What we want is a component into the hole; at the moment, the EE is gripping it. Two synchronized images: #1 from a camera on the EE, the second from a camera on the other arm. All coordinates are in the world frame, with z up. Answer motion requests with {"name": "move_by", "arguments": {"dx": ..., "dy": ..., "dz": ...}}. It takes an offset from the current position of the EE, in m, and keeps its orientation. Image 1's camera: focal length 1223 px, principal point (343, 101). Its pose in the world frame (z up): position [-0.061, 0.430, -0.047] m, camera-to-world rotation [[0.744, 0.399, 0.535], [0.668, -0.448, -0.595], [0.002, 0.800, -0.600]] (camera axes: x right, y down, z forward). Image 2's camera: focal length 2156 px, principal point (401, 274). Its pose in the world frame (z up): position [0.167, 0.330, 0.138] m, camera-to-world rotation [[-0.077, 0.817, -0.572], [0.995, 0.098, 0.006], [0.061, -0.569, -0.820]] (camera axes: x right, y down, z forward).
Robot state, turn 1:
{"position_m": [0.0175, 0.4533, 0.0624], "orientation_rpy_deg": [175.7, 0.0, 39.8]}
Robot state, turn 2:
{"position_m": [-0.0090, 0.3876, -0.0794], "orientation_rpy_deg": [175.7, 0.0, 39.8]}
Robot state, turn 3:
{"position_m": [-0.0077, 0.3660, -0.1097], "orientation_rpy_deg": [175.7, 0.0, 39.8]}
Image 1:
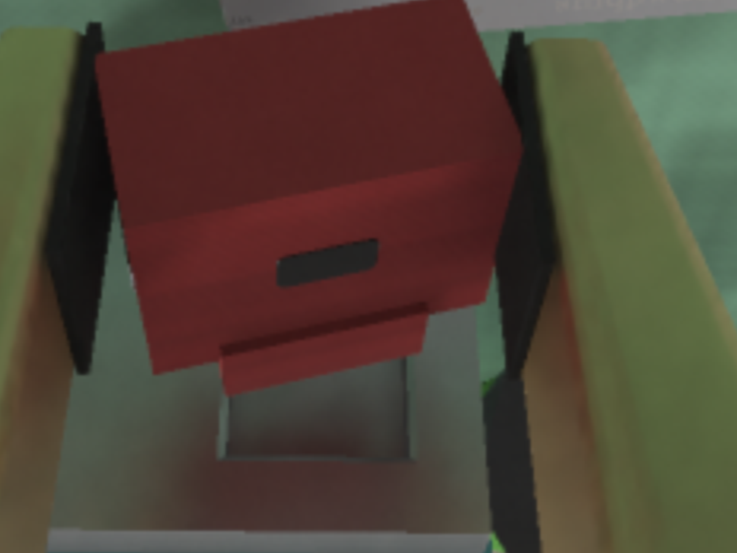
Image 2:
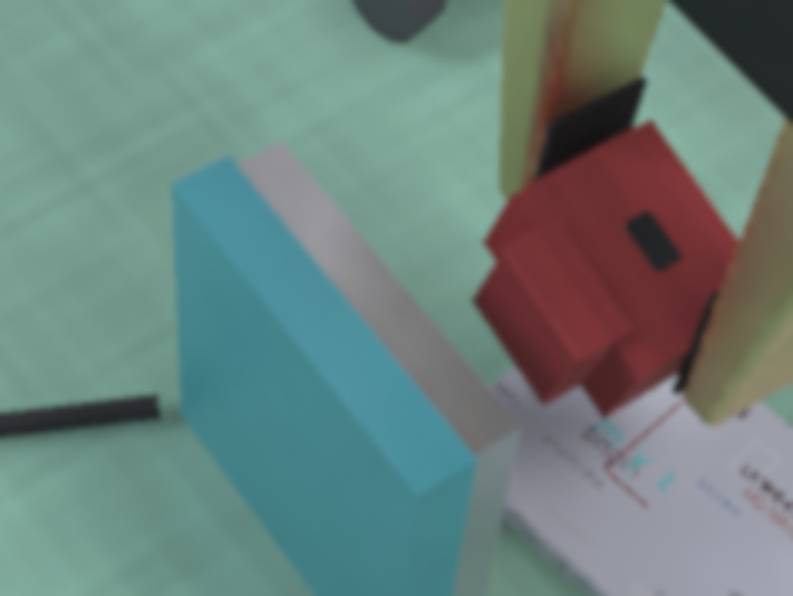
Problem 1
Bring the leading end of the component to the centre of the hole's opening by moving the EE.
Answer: {"name": "move_by", "arguments": {"dx": 0.0125, "dy": -0.0118, "dz": 0.0000}}

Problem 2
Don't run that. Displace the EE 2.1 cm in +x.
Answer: {"name": "move_by", "arguments": {"dx": 0.0210, "dy": 0.0000, "dz": 0.0000}}
